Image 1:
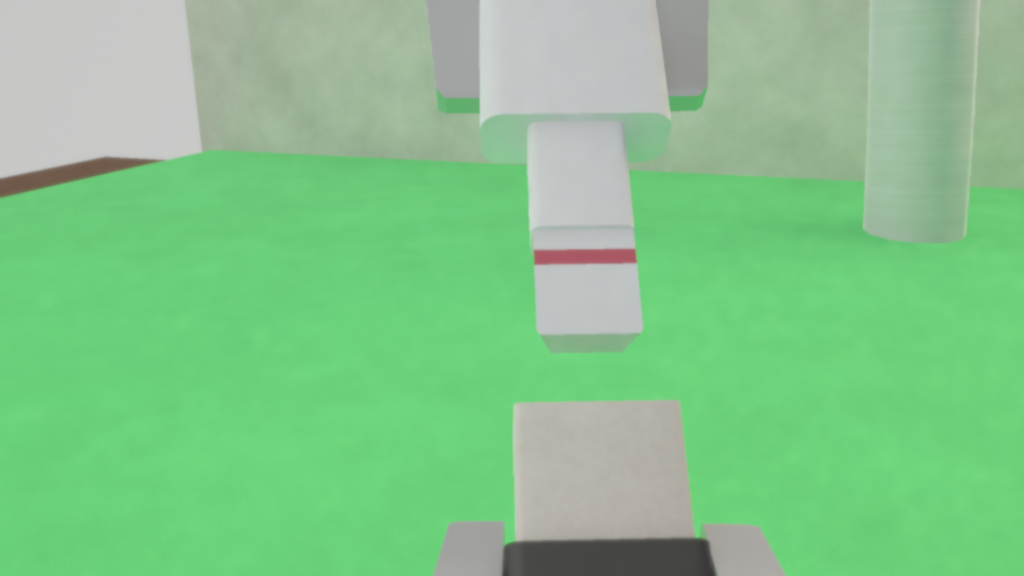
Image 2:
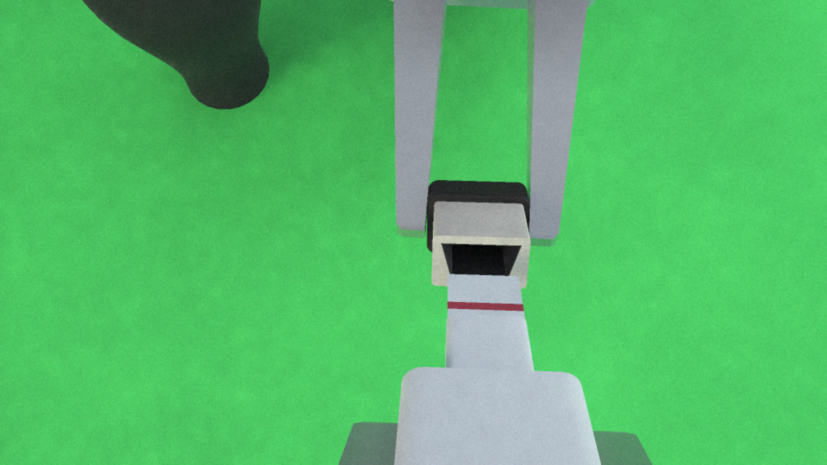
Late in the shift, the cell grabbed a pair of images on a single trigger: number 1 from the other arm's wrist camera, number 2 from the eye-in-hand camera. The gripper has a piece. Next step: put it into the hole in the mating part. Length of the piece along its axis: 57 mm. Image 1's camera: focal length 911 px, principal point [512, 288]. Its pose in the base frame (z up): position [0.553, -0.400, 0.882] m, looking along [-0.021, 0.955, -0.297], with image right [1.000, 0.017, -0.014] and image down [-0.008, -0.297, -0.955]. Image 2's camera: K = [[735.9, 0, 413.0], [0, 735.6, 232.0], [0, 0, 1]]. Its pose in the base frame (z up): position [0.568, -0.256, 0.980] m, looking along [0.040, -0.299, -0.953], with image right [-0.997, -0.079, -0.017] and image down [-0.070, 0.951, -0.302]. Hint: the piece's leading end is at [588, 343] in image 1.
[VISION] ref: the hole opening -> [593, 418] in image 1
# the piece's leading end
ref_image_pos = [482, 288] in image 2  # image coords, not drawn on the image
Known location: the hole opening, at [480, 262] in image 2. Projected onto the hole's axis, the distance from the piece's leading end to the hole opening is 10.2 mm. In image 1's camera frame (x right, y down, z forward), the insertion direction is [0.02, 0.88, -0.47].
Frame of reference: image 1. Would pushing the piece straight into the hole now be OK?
Yes. It's lined up and straight, so slide it straight in.
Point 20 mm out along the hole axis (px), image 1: [583, 276]
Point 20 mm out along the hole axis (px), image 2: [484, 316]
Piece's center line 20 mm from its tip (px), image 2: [486, 350]
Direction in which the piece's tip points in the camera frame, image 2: [0.04, -0.46, 0.89]
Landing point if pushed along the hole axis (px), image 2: [480, 262]
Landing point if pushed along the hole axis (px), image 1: [593, 418]
